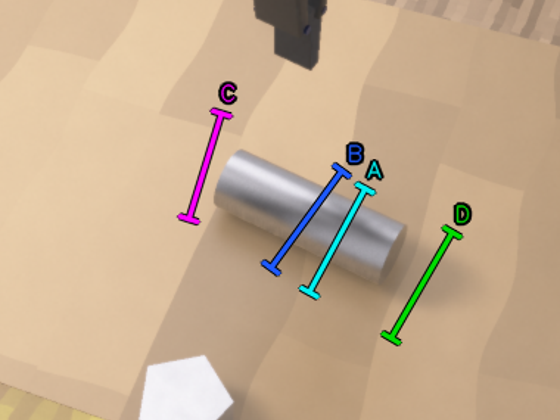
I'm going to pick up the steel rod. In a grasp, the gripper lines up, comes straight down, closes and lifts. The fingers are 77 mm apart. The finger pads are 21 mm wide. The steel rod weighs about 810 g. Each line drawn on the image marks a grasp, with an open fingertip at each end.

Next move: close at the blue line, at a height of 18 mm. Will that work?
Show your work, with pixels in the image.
Open fingertips: (271, 267) and (341, 170)
Way in: clear.
The fingers overlap it by 18 mm from their tips.
Width at the pads: 35 mm
Once gripped, the pads press on it head-on.
Weight: about 810 g
Center of mass: (309, 215), 0 mm horizontally from the middle of where it's gripped
The pads can hold that.
Answer: Yes.
